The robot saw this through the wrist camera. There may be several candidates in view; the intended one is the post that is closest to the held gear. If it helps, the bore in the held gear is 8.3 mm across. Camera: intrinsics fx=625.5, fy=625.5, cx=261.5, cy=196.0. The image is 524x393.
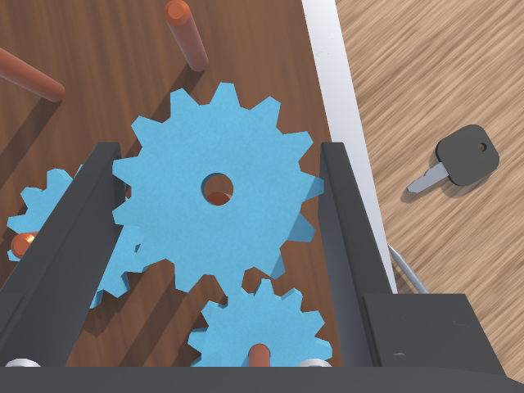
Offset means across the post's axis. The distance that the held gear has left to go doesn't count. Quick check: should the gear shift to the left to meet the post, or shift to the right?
It should shift to the left.
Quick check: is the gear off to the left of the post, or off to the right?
It's off to the right.
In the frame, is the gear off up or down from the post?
up
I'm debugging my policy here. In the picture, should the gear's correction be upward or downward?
Downward
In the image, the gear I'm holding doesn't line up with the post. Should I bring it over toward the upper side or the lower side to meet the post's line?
lower
